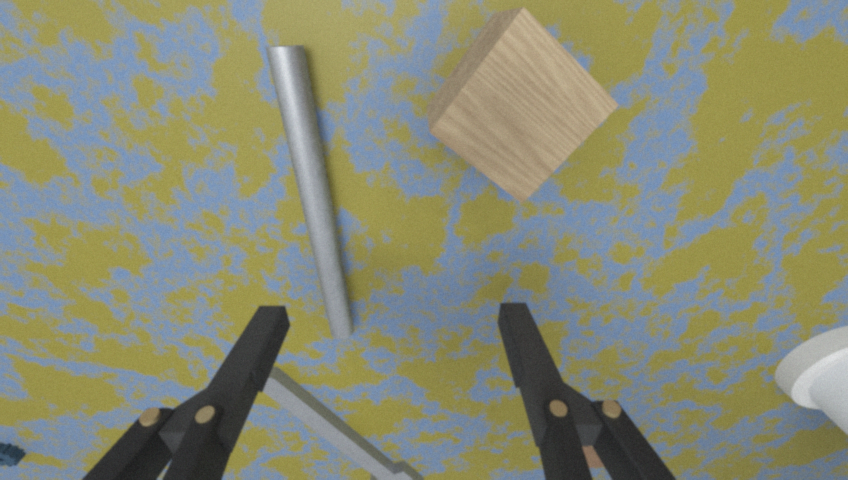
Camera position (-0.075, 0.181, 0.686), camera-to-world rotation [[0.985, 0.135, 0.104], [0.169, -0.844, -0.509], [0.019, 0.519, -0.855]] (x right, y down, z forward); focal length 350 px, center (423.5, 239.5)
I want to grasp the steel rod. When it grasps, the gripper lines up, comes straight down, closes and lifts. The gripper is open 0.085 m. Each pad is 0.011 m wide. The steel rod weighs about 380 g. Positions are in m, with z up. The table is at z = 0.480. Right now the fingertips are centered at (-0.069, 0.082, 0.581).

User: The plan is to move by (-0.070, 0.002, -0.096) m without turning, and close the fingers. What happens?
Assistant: It's held firmly, and lifts cleanly.

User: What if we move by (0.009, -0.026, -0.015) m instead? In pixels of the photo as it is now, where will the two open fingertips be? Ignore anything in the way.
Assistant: (318, 335) and (495, 332)

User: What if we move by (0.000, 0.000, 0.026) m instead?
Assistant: (264, 368) and (513, 365)
